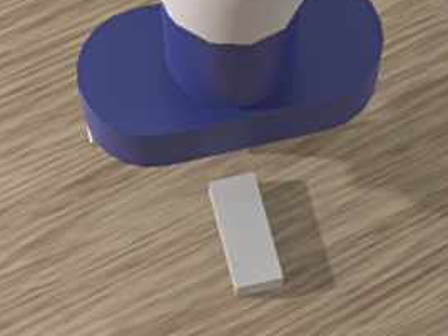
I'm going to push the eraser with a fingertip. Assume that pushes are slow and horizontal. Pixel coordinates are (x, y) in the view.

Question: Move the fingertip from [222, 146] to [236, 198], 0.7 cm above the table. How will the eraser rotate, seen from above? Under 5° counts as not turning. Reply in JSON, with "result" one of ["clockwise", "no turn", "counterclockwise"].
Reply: {"result": "no turn"}
